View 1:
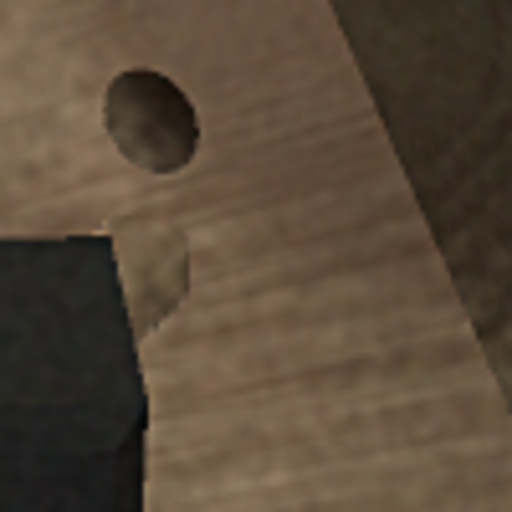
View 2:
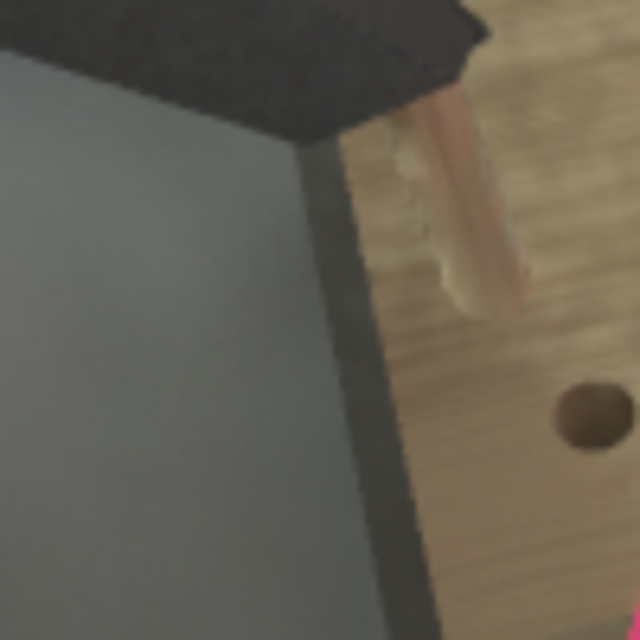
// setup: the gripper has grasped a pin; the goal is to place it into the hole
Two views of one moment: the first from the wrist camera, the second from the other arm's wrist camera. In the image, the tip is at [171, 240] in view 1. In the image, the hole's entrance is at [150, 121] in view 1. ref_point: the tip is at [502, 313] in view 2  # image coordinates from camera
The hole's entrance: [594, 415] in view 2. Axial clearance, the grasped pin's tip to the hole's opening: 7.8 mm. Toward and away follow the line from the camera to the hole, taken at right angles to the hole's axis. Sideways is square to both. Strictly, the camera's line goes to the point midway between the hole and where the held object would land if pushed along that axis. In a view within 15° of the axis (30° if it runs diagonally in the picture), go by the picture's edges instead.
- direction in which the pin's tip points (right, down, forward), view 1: [0.54, -0.44, 0.71]
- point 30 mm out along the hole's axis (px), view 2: [542, 138]
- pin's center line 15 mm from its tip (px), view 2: [449, 176]
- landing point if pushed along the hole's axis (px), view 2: [517, 378]
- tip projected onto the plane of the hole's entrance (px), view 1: [252, 179]

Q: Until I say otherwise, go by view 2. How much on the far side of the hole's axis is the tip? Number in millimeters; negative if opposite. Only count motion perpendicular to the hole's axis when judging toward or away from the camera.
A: 4

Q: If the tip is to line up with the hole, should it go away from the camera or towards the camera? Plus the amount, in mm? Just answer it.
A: 4 mm towards

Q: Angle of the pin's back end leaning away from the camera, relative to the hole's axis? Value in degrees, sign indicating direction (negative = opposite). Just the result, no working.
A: 1

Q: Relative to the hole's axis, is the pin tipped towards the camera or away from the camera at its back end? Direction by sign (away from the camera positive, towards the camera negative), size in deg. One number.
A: 1

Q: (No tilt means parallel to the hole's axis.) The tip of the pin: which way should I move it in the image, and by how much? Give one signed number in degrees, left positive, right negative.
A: 5°

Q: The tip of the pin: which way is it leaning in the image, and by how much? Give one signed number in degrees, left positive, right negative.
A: -5°

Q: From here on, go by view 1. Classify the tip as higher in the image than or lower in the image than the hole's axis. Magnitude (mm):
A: 6 mm lower

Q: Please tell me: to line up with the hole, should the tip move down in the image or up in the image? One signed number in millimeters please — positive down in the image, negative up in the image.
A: -6
